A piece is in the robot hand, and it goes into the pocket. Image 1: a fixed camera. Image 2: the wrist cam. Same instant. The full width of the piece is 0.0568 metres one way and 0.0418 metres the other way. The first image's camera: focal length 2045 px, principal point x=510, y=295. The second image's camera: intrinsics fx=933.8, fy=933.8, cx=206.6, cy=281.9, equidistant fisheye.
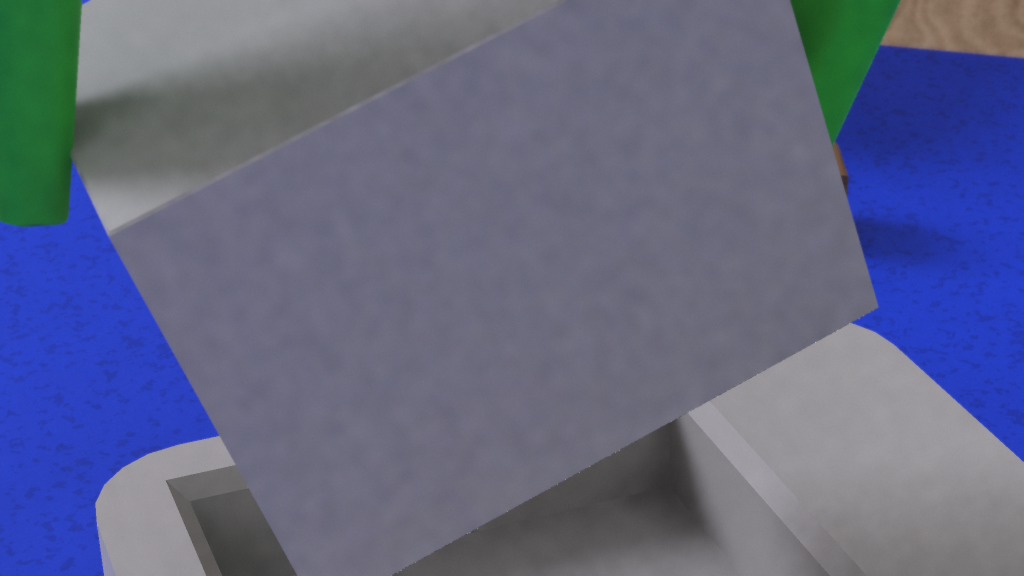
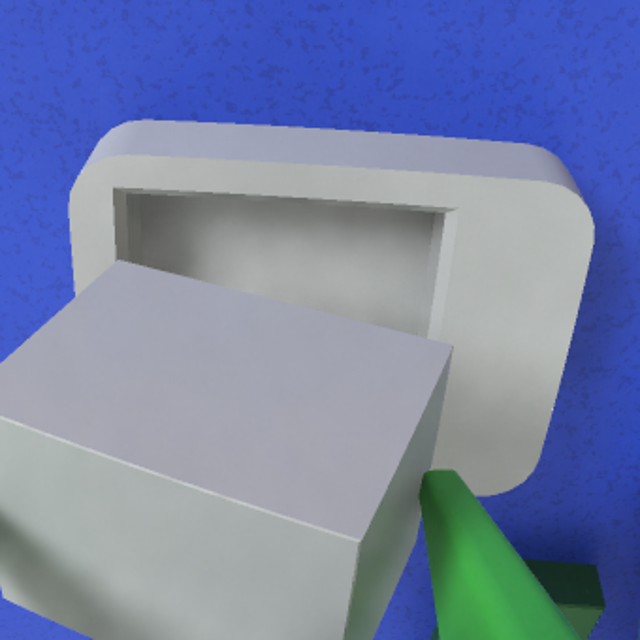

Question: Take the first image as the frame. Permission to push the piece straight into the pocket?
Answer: No. Tilt the piece's back end 18 degrees right and 8 degrees away from the camera, pivoting on its leading end. Shift the piece 0.0016 m left and 0.0034 m away from the camera. Then slide it straight in.

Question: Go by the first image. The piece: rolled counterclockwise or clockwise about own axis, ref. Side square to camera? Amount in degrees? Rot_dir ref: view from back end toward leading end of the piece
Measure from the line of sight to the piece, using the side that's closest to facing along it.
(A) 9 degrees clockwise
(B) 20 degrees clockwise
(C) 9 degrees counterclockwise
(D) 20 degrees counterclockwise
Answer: C

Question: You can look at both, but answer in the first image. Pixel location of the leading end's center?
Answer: x=518, y=347

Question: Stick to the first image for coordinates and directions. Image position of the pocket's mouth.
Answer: x=506, y=532

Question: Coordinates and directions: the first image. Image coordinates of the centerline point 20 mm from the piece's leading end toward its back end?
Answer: x=448, y=184

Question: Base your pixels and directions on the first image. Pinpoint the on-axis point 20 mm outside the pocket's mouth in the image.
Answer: x=502, y=367

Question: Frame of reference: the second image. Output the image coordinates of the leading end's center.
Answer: x=271, y=404

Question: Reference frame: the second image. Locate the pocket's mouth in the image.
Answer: x=279, y=309

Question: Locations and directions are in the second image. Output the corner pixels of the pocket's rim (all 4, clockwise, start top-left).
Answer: x=123, y=197, x=446, y=217, x=417, y=408, x=132, y=387

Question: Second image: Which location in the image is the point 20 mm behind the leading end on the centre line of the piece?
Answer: x=219, y=478

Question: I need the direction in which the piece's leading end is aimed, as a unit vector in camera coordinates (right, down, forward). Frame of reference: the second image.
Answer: [0.44, -0.47, 0.76]

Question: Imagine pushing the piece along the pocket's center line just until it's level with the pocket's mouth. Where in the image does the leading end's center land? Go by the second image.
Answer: x=280, y=325

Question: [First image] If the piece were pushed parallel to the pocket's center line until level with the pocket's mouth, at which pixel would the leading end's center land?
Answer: x=522, y=551
